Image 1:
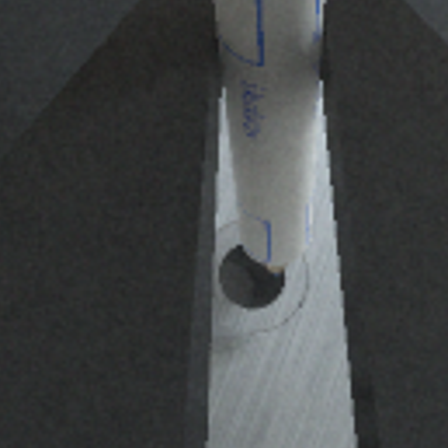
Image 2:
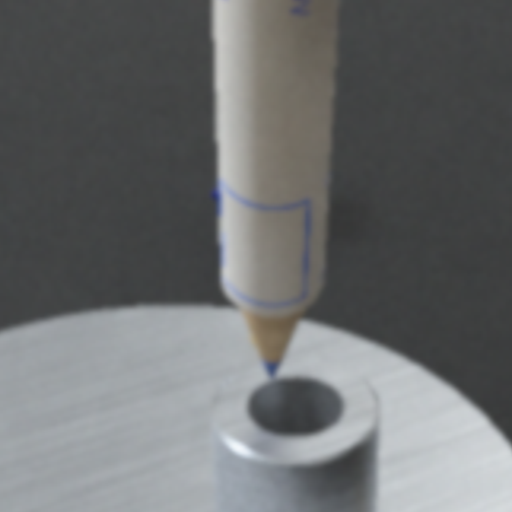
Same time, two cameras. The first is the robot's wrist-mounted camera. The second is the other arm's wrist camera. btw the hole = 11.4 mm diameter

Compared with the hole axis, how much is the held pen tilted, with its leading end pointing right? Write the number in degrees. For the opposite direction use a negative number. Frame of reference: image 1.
13

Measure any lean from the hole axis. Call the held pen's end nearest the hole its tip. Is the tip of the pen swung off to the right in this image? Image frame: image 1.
Yes.

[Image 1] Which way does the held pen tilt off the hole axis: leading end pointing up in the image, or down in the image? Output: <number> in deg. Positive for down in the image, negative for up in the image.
13

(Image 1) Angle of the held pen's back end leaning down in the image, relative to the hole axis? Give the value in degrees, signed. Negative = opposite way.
-13

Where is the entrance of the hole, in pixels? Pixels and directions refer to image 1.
(252, 275)

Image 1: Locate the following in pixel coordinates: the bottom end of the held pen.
(276, 272)

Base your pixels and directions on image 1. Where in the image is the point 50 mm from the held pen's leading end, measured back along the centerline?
(272, 132)

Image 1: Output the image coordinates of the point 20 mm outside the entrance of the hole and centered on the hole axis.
(279, 261)

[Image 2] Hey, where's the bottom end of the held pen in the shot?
(271, 374)

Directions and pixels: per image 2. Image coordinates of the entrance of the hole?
(295, 405)

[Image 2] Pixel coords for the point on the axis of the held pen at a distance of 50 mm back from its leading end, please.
(275, 46)

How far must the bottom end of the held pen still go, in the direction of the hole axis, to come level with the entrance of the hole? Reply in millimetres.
3.0 mm

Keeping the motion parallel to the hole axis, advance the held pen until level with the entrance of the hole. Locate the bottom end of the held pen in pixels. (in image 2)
(272, 395)

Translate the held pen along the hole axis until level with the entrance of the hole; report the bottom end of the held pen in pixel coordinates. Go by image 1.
(272, 274)
